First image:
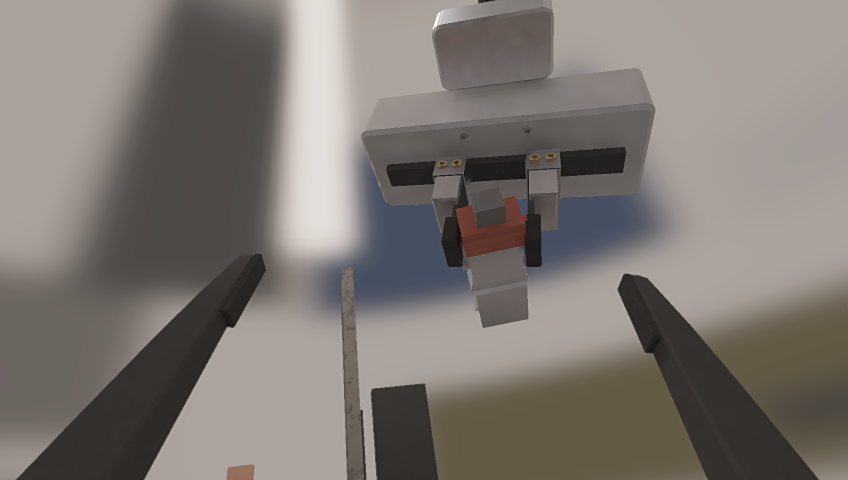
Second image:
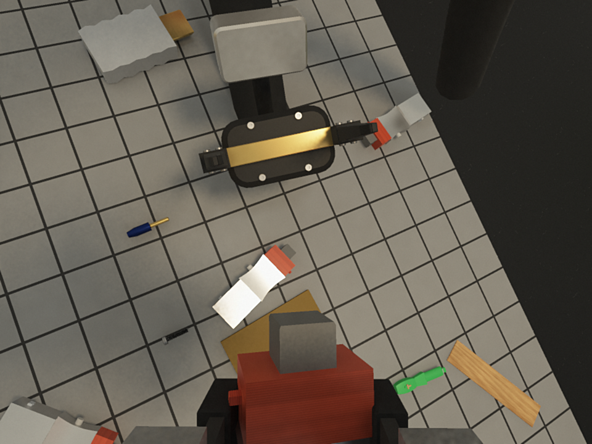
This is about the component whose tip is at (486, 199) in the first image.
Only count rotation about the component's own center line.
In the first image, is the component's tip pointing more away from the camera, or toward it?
Toward
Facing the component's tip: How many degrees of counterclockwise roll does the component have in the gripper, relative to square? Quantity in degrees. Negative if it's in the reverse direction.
15
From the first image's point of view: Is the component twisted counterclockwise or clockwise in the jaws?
Counterclockwise
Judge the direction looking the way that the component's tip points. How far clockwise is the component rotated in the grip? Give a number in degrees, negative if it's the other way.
15
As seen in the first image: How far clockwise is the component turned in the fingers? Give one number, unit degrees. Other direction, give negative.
-15
